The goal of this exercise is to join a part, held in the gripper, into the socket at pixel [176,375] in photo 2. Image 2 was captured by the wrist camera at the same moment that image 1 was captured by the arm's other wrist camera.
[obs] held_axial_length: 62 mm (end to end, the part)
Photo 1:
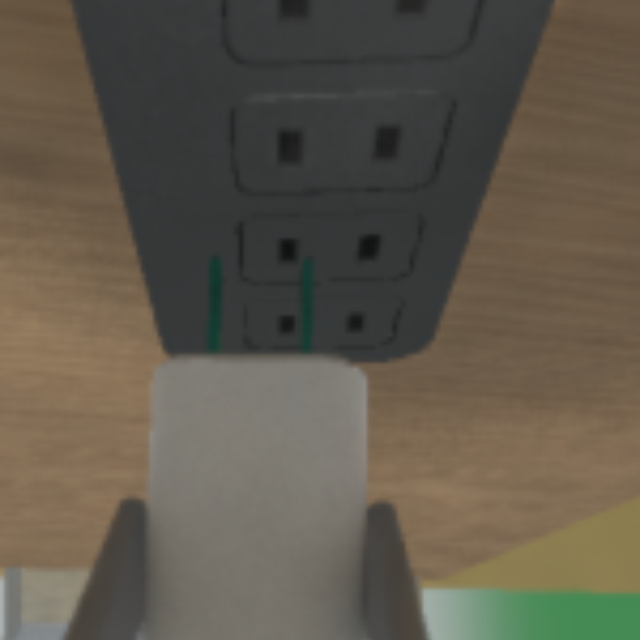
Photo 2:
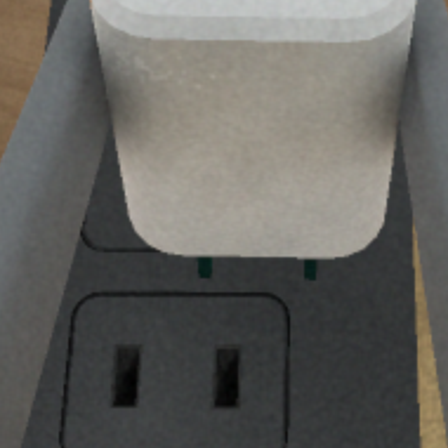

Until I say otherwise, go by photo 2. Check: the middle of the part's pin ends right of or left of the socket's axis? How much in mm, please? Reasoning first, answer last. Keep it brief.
Tip at (258, 256), socket at (176, 375)
Gap along the axis ≈ 11.1 mm
Pushed straight in, it lands at (263, 293)
Its miss has a component of 101.5 px right
Scale that way ≈ 7.87 px/mm
Offset = 101.5 / 7.87 = 12.9 mm
=> Right, 12.9 mm
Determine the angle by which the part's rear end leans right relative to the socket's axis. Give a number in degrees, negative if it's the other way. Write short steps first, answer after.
Tip at (258, 256)
50 mm back along its center line: (254, 30)
If it were straight, that would be at (228, 30)
The difference has a component of 25.6 px right
At about 10.64 px/mm, that's 25.6 / 10.64 = 2.4 mm
Its rear end leans asin(2.4 / 50) = 3° that way, so its tip points left
=> +3
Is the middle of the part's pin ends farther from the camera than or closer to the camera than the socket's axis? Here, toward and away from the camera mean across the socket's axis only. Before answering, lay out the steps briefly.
Photo 2: tip at (258, 256), socket at (176, 375)
Photo 1: tip at (261, 266), socket at (338, 146)
Let g be the gap along the axis, d the offset away from photo 2's camera, and s the offset to the right in photo 2
s ≈ 12.9 mm
In photo 2 it looks 10.8 mm out along the axis: 0.36 g + 0.93 d - 0.09 s = 10.8
In photo 1 it looks 14.9 mm out along the axis: 0.85 g + 0.53 d + 0.08 s = 14.9
Solving: g = 10.9 mm, d = 8.6 mm
=> Farther
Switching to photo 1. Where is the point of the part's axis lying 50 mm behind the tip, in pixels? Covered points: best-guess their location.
(254, 620)
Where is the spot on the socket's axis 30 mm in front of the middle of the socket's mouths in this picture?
(349, 360)
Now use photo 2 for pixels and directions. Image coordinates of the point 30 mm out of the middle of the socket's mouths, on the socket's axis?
(147, 277)
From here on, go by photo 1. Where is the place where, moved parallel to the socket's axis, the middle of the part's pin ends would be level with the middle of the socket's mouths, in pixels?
(259, 194)
